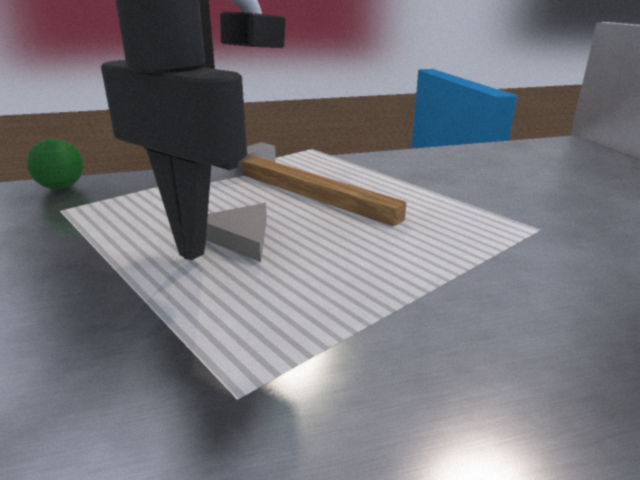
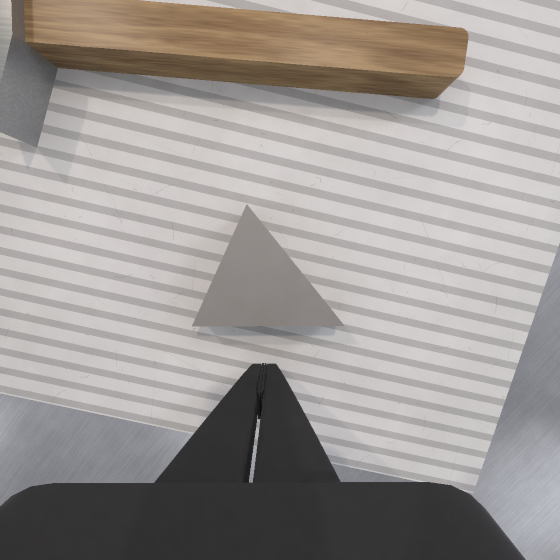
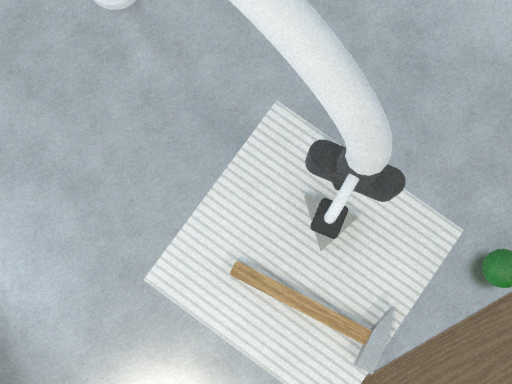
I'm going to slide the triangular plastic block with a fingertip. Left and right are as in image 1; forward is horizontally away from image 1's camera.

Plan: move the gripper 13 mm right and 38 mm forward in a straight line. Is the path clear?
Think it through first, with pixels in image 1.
Path of the gripper's tip: (192, 256) to (215, 235)
Height above the table: 6 mm to 6 mm
After 28 mm, a finger hits the triangular plastic block at (221, 228).
Answer: No.
